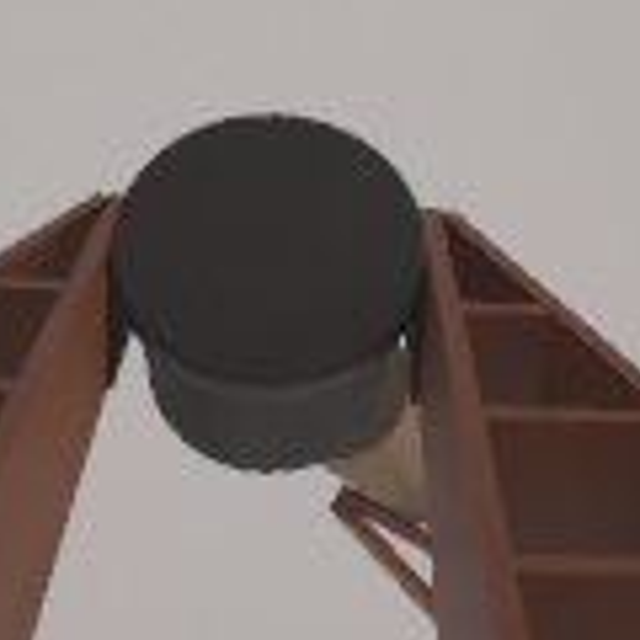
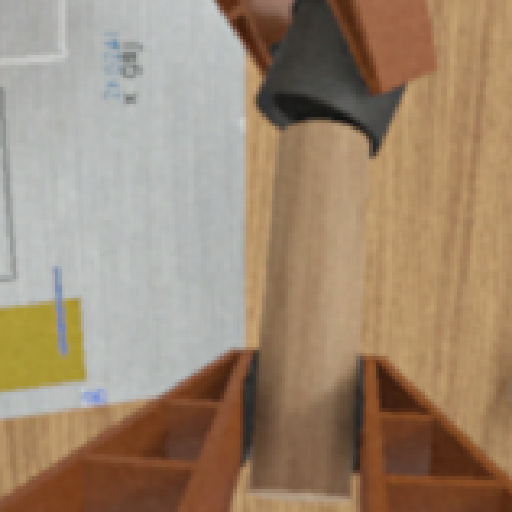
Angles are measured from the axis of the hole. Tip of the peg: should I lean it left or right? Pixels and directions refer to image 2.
Right.

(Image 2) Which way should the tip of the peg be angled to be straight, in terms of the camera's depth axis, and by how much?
Toward the camera, 10°

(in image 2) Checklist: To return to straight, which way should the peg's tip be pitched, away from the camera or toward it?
The tip should be pitched 10° toward the camera.

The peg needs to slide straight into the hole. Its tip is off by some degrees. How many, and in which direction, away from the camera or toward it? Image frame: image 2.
10 degrees, away from the camera.

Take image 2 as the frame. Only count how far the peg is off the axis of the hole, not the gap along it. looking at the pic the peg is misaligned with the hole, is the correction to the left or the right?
to the left

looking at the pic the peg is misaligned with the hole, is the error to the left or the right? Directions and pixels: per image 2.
to the right

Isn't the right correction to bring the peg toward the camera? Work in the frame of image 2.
No
